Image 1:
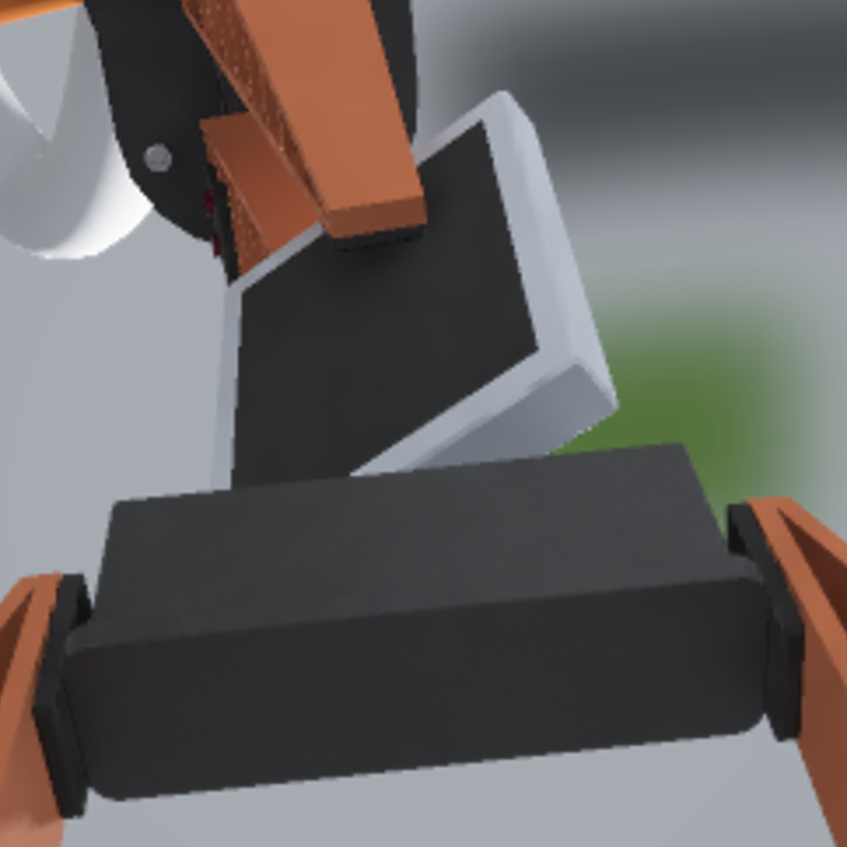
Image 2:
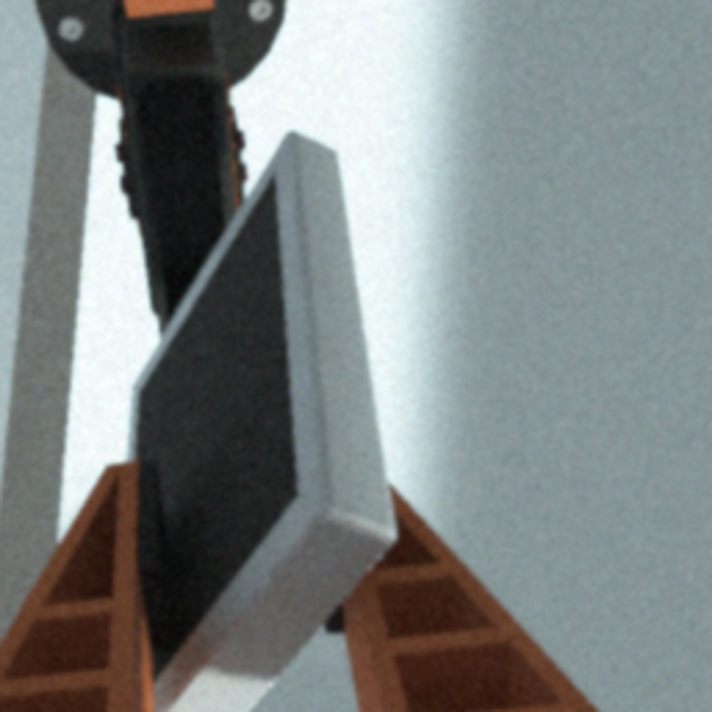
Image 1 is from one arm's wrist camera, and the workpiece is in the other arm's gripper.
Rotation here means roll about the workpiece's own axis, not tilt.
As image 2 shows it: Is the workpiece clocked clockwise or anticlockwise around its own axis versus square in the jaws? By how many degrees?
clockwise, 32.1 degrees

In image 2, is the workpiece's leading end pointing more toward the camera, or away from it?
away
